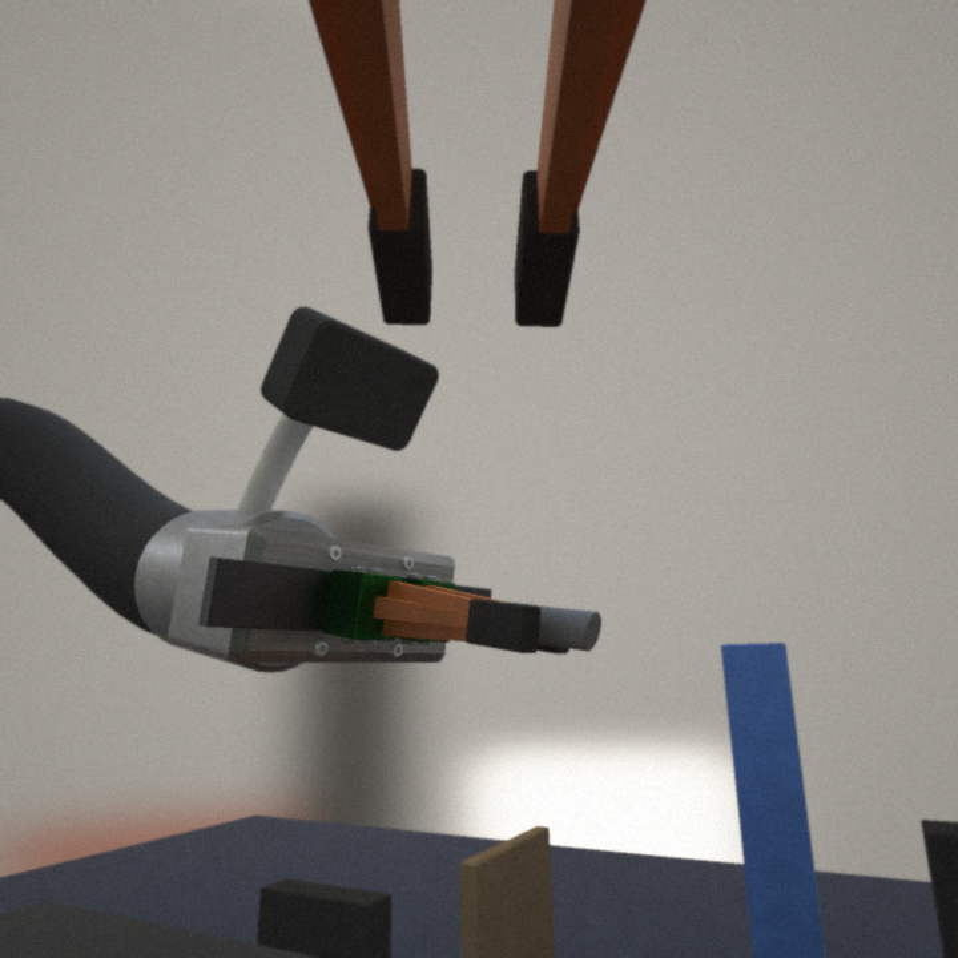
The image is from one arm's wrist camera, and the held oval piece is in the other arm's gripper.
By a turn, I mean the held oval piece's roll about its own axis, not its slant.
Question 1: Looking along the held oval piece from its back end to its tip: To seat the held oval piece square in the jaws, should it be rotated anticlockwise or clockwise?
clockwise
